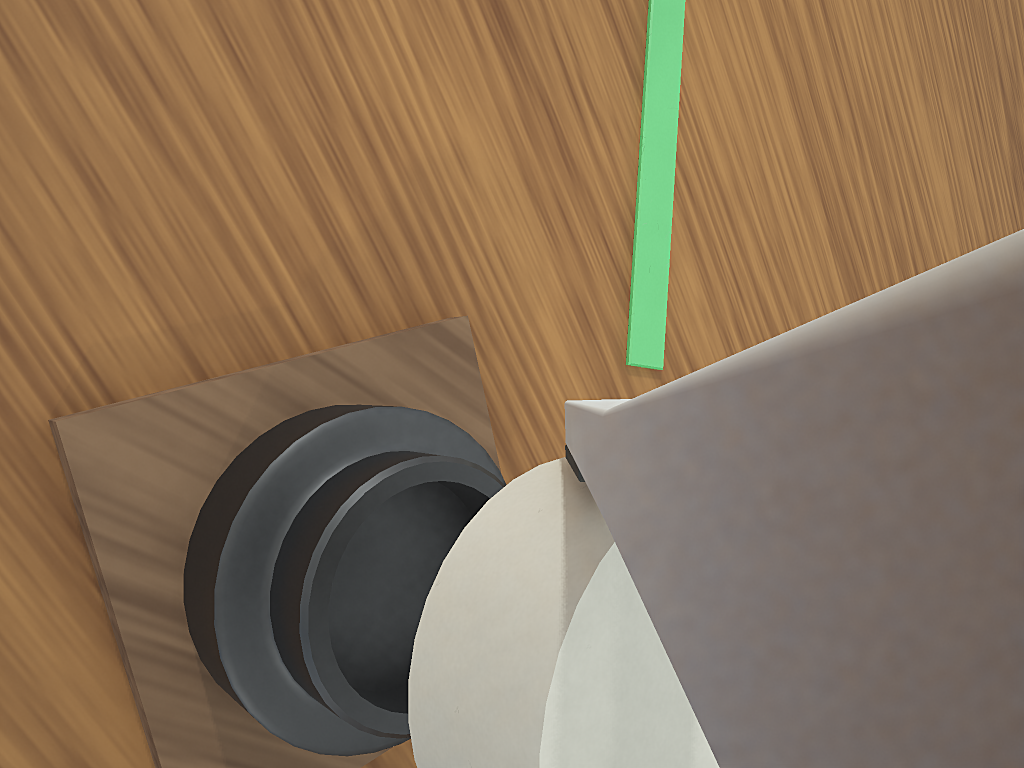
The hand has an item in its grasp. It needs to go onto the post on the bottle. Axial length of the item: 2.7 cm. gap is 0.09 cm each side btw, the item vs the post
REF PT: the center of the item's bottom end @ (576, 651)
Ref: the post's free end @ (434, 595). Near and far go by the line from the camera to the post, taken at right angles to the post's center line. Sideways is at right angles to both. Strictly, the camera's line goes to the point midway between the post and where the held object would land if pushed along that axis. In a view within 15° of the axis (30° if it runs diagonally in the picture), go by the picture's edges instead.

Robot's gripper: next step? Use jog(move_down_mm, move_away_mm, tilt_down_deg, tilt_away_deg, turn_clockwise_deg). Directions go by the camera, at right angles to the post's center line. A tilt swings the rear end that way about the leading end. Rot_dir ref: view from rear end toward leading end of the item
jog(0.0, 0.0, 0, 0, 0)
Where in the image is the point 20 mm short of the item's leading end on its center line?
(677, 690)
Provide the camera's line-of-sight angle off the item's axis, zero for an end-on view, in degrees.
47°
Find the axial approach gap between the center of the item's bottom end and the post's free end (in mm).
40 mm
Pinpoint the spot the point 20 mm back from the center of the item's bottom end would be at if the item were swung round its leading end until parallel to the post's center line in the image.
(678, 690)
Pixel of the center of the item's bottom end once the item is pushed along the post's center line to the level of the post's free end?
(434, 595)
